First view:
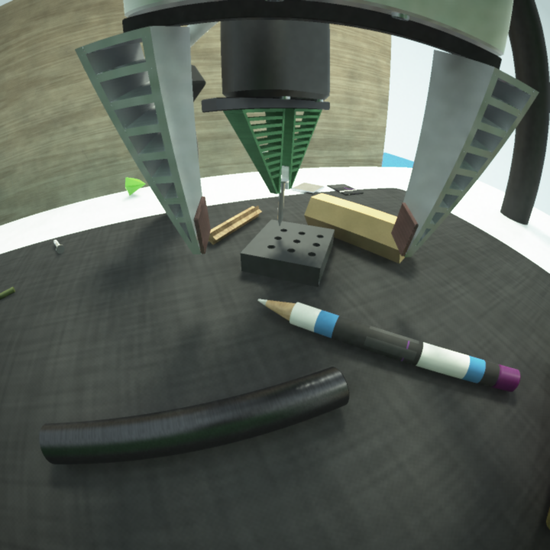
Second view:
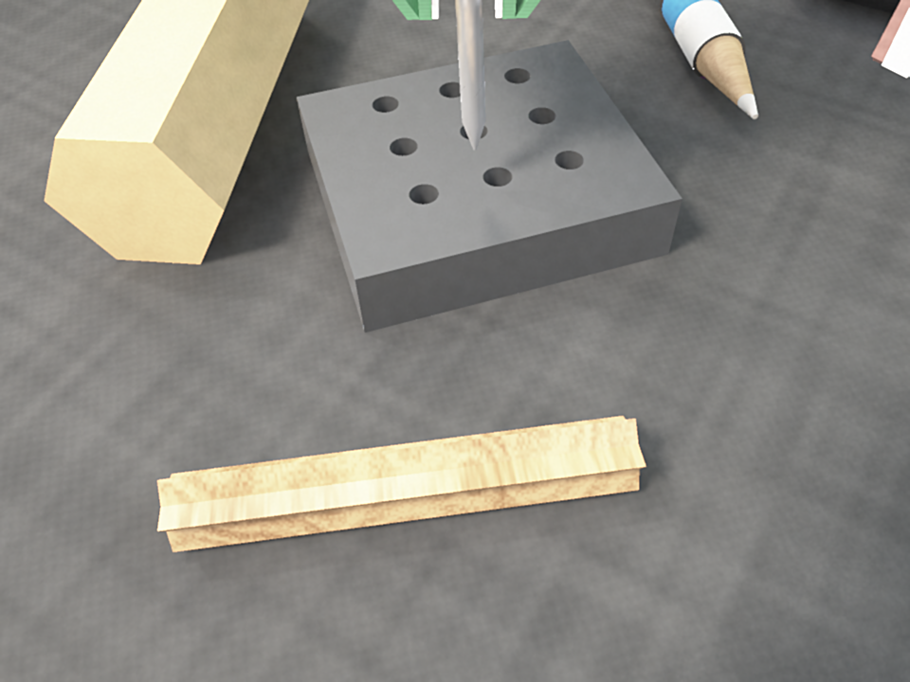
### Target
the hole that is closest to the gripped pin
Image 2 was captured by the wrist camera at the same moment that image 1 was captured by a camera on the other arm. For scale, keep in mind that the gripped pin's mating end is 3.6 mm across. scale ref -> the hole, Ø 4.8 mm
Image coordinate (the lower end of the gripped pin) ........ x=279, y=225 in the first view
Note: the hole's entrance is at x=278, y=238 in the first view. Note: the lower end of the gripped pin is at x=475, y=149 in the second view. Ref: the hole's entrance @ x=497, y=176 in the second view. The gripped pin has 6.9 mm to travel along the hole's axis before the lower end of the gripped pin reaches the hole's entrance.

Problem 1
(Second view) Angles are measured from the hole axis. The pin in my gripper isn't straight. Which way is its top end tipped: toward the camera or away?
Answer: Away from the camera.
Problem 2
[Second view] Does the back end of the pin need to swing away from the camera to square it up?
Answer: No
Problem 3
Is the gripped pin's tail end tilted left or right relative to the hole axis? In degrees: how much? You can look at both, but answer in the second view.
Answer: left, 1.4°
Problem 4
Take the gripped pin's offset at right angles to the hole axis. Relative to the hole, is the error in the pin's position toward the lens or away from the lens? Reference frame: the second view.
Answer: Toward the lens
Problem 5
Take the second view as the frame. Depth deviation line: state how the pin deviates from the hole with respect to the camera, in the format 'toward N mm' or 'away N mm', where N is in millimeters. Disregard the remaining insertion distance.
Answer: toward 1.5 mm
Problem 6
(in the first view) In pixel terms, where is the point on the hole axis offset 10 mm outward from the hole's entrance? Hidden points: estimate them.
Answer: x=278, y=223
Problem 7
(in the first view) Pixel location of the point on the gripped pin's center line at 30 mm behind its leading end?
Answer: x=282, y=180
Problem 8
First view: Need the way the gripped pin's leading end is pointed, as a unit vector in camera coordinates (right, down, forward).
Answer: [-0.04, 0.84, 0.54]
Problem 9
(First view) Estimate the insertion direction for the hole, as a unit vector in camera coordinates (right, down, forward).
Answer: [-0.01, 0.84, 0.55]
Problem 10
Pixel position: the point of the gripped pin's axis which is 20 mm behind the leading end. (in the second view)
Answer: x=469, y=30
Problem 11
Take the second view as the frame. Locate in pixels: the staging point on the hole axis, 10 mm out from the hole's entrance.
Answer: x=498, y=126
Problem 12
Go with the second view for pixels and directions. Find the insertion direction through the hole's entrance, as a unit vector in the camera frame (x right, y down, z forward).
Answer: [0.04, 0.62, 0.79]
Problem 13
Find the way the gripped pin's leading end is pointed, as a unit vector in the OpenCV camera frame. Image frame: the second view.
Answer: [0.06, 0.64, 0.77]
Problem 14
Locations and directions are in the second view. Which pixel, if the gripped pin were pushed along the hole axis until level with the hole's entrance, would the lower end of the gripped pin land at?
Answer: x=475, y=183
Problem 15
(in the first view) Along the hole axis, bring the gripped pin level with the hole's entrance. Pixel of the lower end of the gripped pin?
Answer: x=279, y=235
